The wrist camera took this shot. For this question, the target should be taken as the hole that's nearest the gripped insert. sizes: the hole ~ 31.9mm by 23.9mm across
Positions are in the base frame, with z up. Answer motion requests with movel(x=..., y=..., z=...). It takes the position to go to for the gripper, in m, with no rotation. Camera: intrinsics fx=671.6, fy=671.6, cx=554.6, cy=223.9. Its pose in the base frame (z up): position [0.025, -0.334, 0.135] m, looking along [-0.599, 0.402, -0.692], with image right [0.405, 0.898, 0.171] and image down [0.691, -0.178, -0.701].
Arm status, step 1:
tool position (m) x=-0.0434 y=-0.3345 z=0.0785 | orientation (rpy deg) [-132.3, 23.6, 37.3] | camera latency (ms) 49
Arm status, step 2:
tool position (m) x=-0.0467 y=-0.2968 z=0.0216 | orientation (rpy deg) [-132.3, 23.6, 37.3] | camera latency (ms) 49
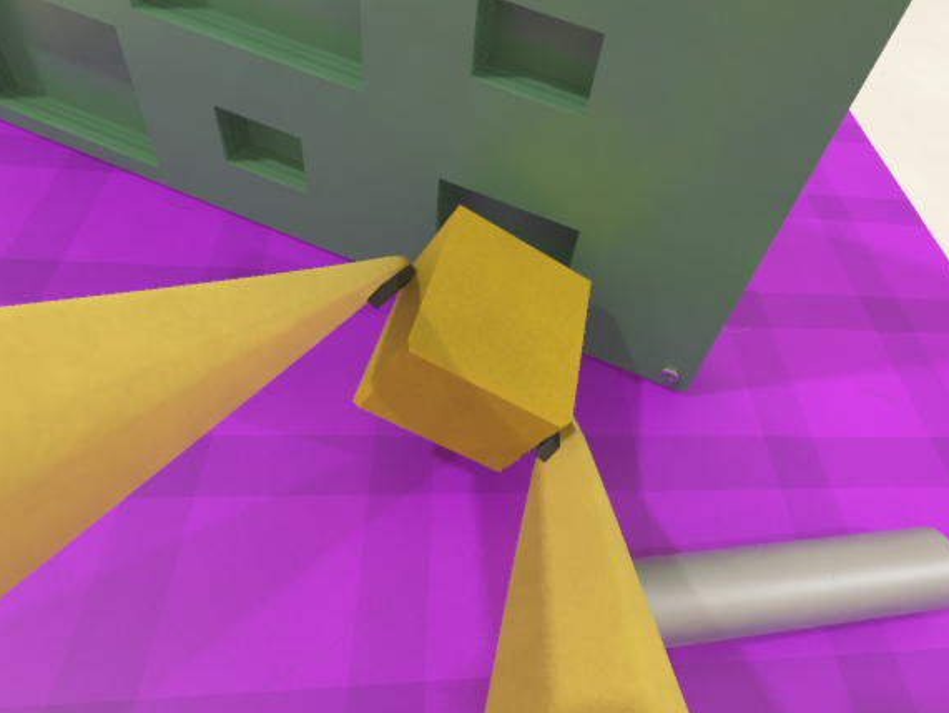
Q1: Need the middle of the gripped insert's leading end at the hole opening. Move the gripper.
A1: movel(x=-0.0540, y=-0.2934, z=0.0218)
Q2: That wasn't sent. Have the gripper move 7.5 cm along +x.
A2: movel(x=0.0283, y=-0.2968, z=0.0216)
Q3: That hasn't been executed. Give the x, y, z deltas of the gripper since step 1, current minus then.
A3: x=-0.0033 y=0.0377 z=-0.0569
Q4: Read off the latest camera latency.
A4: 49 ms
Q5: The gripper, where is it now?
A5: x=-0.0467 y=-0.2968 z=0.0216
